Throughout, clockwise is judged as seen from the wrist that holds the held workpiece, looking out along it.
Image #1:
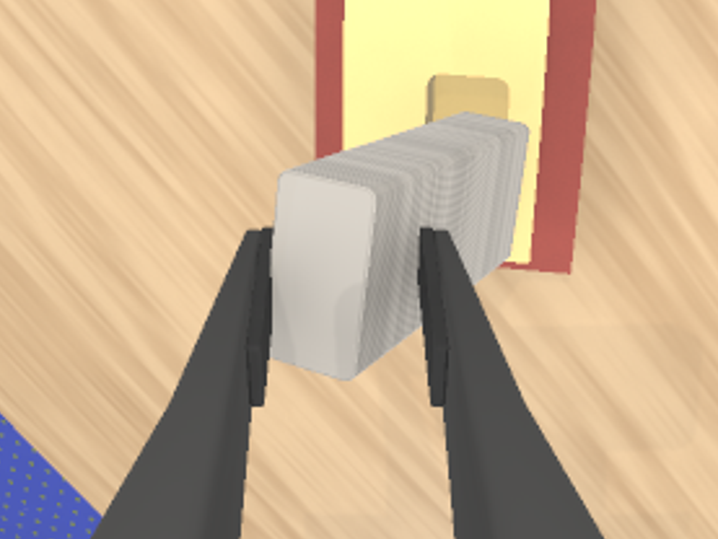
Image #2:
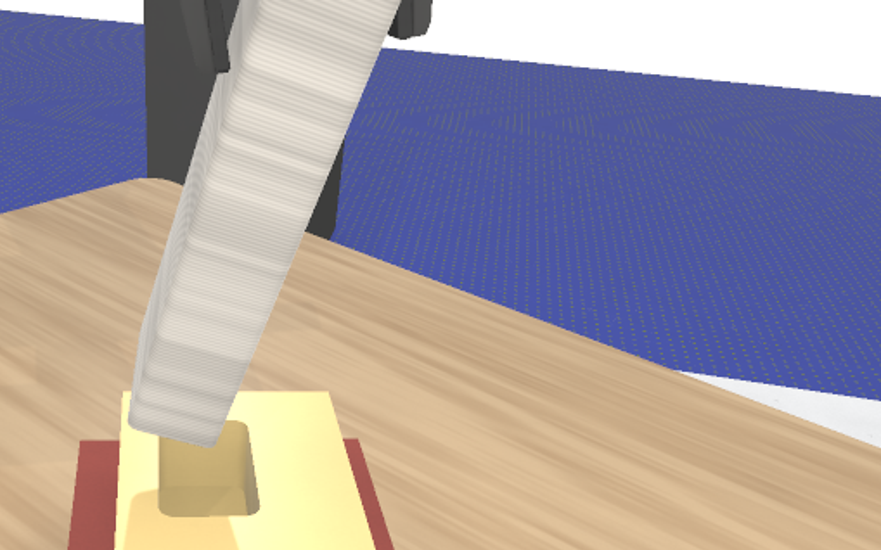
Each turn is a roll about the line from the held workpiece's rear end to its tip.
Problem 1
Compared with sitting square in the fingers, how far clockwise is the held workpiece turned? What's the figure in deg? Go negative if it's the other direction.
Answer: 7
